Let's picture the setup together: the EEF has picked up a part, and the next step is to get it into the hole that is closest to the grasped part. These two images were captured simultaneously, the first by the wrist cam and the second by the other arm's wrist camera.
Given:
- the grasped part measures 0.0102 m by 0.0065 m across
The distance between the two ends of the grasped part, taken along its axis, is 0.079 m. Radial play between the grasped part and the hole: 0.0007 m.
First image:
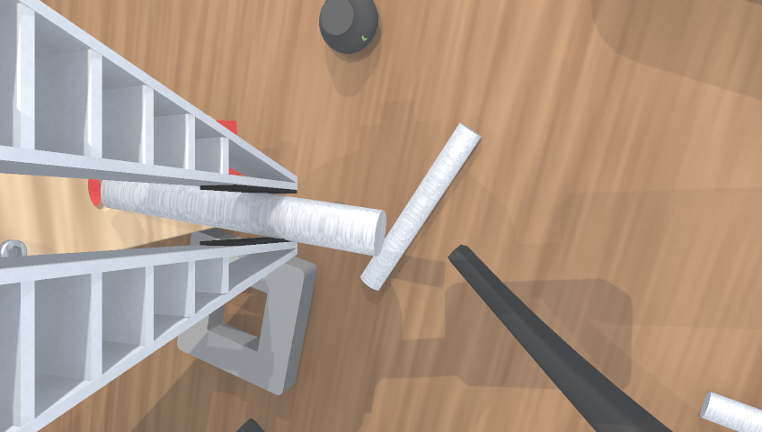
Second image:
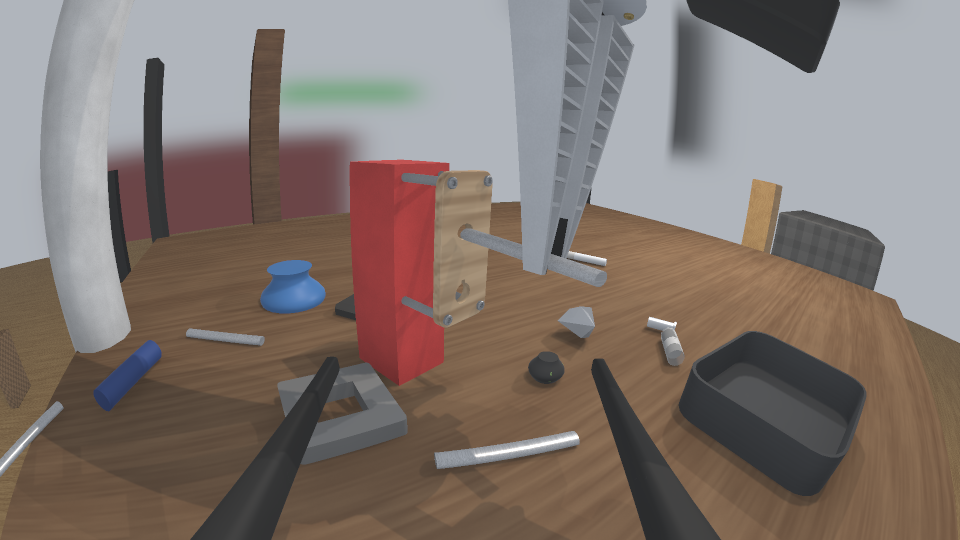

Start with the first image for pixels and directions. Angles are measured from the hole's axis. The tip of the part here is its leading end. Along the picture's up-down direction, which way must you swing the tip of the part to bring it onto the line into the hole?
Downward
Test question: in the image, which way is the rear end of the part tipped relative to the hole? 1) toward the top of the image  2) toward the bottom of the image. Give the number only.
2
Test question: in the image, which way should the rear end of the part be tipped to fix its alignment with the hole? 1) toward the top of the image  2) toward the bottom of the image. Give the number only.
1
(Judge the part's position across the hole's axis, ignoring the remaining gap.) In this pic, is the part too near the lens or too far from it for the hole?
Too far
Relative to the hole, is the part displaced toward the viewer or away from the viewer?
Away from the viewer
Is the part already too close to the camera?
No
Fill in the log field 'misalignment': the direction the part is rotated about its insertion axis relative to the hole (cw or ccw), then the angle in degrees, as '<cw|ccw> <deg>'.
cw 8.0
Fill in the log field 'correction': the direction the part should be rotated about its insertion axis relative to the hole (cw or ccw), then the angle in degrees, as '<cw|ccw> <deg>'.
ccw 8.0
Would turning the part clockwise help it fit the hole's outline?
No.
